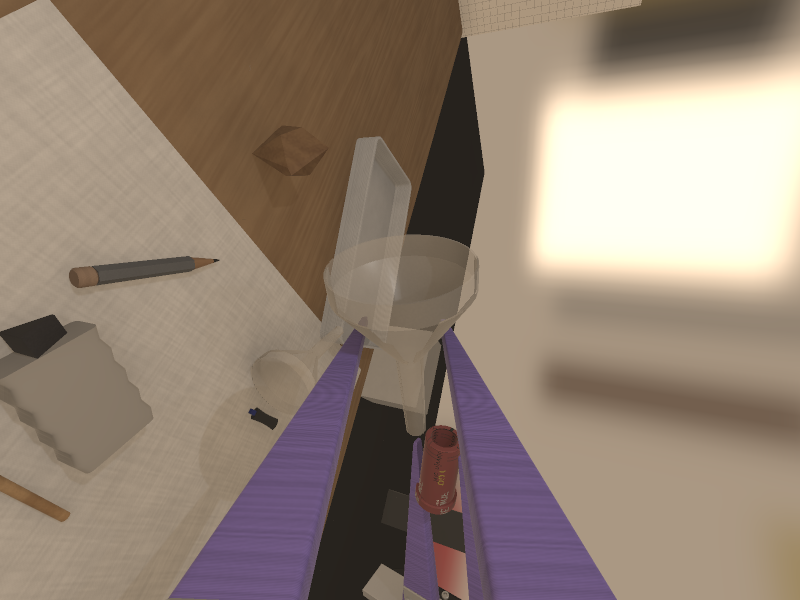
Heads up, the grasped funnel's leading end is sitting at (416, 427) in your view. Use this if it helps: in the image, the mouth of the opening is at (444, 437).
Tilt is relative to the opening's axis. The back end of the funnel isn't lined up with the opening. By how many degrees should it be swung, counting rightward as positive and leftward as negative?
+7°
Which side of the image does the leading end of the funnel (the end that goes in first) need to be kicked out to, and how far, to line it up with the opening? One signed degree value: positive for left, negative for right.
7°
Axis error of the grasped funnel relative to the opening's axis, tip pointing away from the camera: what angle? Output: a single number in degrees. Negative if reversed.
13
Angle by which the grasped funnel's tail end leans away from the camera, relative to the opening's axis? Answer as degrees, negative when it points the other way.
-13
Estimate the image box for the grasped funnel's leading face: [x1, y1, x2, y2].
[406, 420, 425, 436]
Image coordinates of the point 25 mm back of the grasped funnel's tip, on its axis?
(412, 393)
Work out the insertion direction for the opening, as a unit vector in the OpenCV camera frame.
[-0.08, 0.94, 0.33]
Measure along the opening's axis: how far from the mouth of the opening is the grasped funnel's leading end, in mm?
4.0 mm
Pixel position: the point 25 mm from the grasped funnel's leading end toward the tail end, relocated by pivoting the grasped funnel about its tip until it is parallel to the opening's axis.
(420, 386)
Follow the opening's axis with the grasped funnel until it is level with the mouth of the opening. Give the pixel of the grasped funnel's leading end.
(415, 434)
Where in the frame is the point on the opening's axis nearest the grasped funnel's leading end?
(445, 431)
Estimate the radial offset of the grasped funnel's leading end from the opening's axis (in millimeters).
15.1
